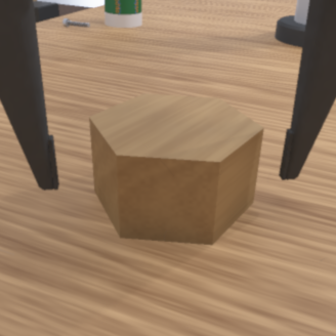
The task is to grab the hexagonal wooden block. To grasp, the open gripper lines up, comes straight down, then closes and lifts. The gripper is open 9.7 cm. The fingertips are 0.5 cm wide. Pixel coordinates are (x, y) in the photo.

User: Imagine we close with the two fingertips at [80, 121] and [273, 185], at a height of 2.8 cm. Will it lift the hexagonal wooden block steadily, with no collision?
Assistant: Yes.
